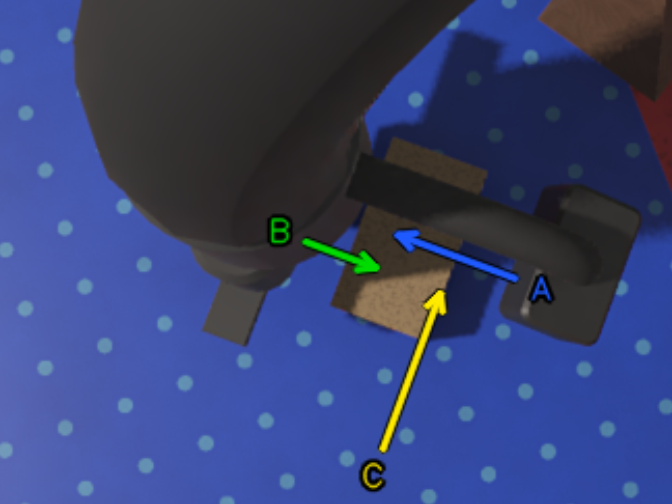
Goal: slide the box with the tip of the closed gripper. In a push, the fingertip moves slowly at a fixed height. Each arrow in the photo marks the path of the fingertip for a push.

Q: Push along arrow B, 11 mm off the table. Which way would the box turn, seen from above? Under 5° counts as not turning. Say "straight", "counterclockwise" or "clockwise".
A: counterclockwise
